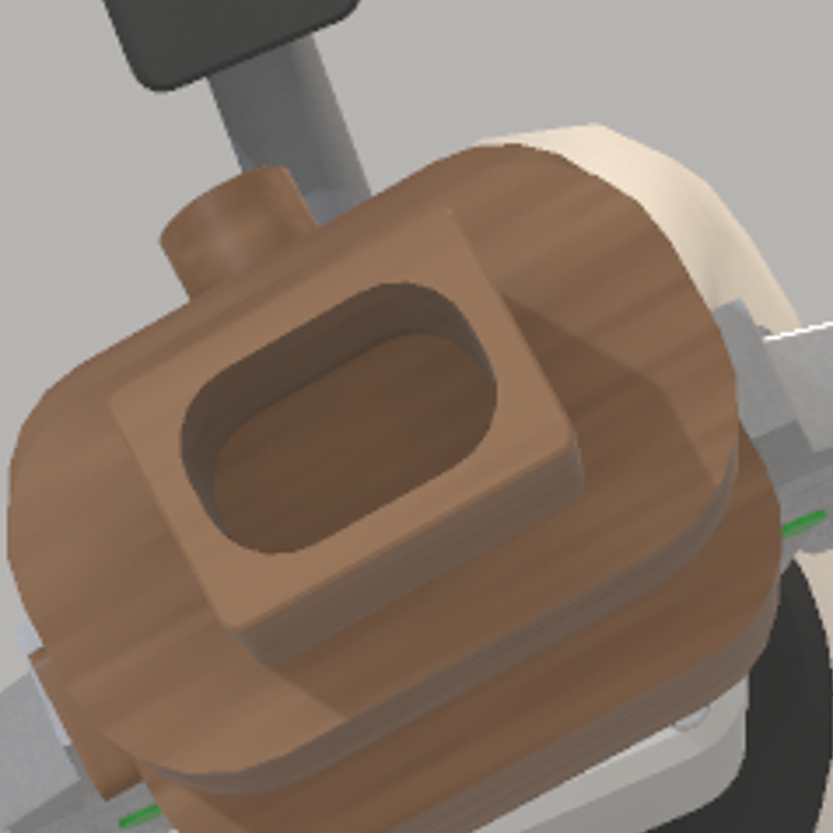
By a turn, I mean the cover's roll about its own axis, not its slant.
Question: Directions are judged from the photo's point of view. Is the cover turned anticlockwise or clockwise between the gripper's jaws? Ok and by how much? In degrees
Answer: 5° anticlockwise

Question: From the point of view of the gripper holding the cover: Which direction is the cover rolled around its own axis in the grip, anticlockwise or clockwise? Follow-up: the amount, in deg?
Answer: 5° clockwise

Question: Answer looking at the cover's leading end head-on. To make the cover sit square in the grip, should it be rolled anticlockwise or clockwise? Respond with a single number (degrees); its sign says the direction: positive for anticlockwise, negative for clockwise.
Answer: -5
